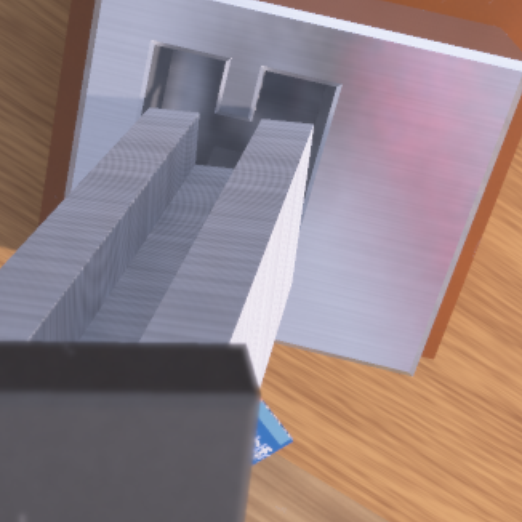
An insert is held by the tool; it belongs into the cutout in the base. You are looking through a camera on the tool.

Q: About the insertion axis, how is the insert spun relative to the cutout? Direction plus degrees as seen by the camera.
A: CCW 8.2°

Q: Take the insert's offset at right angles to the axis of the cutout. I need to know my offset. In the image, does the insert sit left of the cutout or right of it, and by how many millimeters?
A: Right of it, 2.8 mm

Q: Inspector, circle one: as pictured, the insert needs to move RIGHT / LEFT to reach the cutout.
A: Left

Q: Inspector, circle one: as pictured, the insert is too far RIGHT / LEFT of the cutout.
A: Right

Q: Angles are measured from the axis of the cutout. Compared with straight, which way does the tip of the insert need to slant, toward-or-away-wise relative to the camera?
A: Away from the camera

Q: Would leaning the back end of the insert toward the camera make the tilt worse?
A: No

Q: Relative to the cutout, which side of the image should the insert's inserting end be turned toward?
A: Left

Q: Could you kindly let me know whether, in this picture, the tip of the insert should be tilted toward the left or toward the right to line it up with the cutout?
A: The tip should be tilted toward the left.

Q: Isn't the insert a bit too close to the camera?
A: No

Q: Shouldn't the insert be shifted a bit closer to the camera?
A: Yes

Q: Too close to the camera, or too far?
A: Too far.
